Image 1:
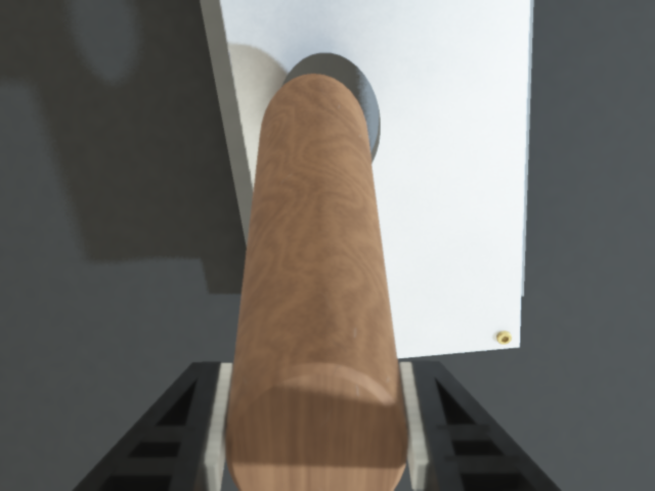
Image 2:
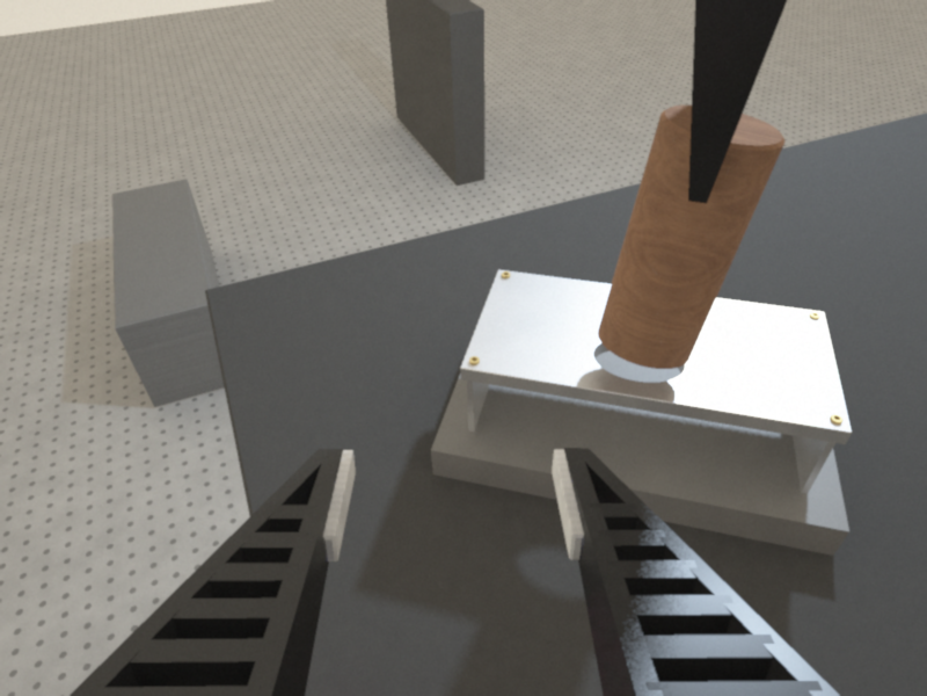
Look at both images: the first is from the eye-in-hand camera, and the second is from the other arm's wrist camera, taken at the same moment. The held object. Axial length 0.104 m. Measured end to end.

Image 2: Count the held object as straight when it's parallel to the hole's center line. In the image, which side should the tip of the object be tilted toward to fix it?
Right

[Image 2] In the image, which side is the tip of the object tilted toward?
Left

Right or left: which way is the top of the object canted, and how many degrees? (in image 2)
Right, 6 degrees

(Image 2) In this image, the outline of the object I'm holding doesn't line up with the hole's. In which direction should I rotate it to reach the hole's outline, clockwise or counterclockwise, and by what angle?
Counterclockwise, 6°.

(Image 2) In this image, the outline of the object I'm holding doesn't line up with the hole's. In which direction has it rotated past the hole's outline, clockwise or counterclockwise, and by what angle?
Clockwise, 6°.

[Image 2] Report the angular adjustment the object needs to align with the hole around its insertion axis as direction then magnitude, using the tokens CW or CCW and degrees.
CCW 6

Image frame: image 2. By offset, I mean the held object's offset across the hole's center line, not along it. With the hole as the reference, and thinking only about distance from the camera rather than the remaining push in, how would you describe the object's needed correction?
Further from the camera

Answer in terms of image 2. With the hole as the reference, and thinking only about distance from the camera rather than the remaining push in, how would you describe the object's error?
Closer to the camera than the target
